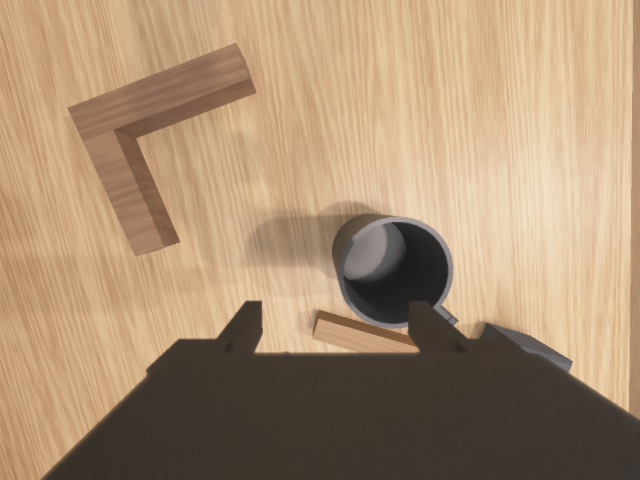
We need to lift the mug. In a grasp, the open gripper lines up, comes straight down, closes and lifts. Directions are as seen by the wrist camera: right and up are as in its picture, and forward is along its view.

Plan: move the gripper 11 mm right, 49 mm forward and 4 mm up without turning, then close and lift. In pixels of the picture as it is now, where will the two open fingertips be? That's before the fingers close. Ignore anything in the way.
[293, 289] and [398, 290]

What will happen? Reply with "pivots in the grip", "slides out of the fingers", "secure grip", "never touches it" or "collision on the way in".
secure grip
